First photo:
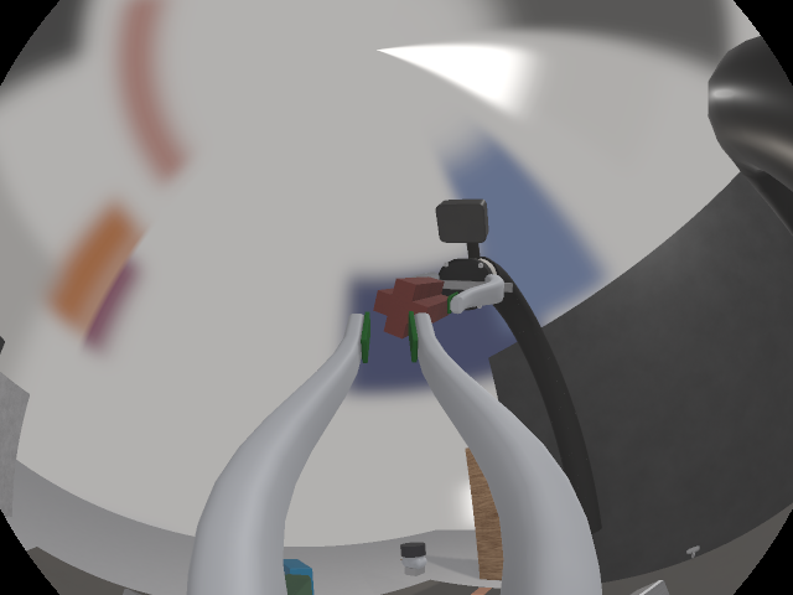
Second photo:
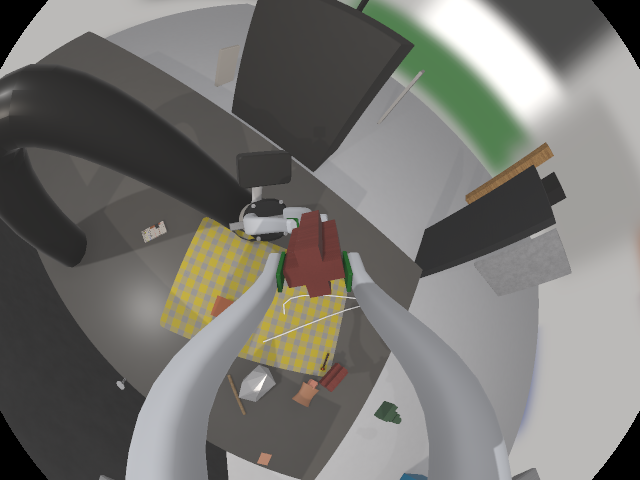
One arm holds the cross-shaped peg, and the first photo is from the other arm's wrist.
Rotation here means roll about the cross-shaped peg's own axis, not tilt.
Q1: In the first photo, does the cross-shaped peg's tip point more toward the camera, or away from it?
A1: toward

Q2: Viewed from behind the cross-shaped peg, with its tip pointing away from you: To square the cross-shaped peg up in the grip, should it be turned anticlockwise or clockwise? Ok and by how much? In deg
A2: clockwise, 14 degrees
